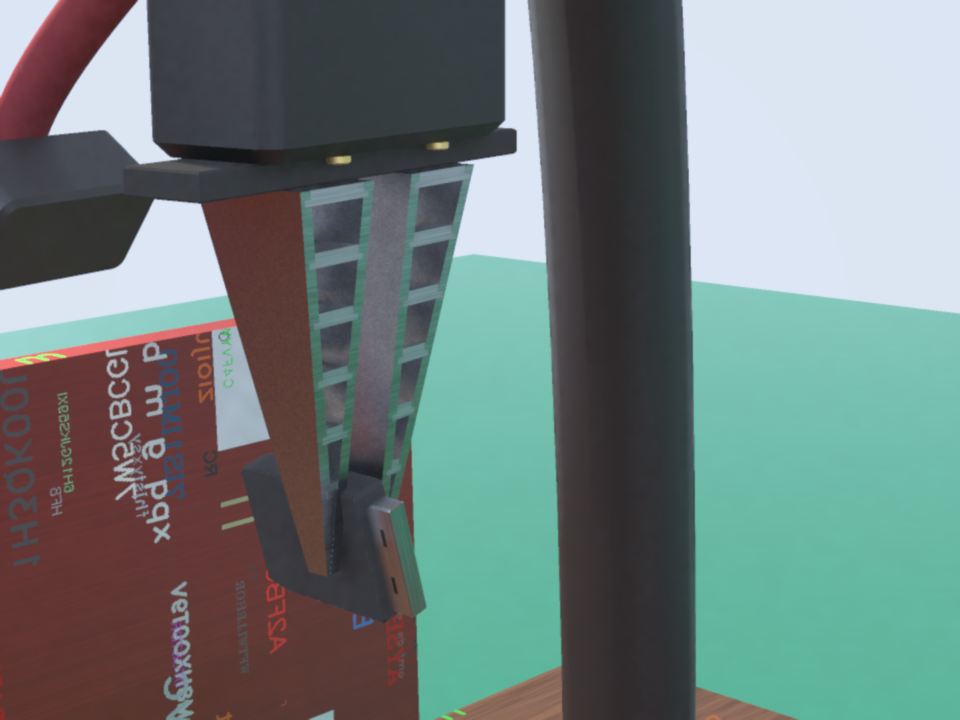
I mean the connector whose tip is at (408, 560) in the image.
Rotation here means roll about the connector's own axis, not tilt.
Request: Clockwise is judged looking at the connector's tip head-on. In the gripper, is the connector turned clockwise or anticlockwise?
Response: anticlockwise
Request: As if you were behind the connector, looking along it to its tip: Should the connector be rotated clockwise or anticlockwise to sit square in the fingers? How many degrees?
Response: 15° anticlockwise
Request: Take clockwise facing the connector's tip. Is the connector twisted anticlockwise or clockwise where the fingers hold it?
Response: anticlockwise
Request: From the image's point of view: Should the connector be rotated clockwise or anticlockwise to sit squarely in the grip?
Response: clockwise
